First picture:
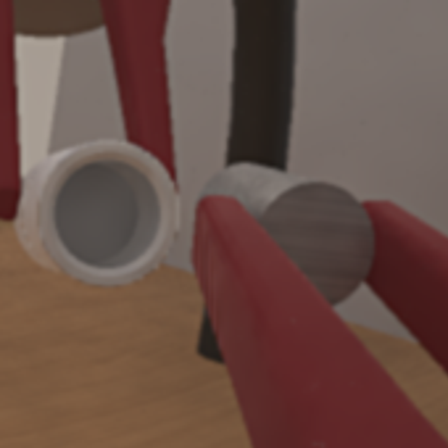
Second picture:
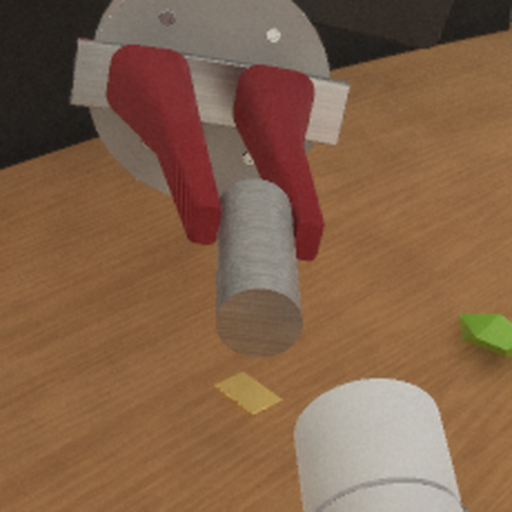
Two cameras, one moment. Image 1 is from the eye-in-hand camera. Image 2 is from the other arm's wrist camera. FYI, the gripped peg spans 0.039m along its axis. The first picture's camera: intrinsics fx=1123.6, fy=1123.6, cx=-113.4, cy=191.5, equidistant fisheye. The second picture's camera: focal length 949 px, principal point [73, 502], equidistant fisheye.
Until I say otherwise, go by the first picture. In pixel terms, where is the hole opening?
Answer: [109, 214]
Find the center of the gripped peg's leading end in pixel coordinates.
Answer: [244, 214]
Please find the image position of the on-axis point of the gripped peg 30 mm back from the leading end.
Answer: [295, 237]
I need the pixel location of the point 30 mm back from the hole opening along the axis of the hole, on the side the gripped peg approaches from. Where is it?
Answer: [151, 216]
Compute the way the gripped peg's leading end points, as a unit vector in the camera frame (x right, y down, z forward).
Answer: [0.09, -0.08, 0.99]
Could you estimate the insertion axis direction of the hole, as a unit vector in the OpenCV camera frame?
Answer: [0.00, 0.01, 1.00]
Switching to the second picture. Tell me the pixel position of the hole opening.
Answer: [367, 427]
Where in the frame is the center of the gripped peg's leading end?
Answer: [259, 324]
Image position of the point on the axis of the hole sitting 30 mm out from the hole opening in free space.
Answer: [341, 304]
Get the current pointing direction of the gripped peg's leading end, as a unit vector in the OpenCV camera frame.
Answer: [-0.12, 0.75, -0.65]
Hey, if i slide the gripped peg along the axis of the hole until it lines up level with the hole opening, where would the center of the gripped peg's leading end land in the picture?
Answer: [270, 414]
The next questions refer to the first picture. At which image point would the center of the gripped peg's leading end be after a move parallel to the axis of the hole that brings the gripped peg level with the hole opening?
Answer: [205, 213]
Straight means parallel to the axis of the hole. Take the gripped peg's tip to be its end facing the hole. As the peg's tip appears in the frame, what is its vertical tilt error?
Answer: Tip tilted up
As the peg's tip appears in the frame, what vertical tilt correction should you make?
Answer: Tip tilted down
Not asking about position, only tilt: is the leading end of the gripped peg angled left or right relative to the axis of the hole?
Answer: Right
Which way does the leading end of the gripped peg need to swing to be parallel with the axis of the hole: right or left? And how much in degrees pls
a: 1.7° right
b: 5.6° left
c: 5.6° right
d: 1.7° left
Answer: b
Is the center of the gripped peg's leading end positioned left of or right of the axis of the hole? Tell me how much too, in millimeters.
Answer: Right, 16.9 mm
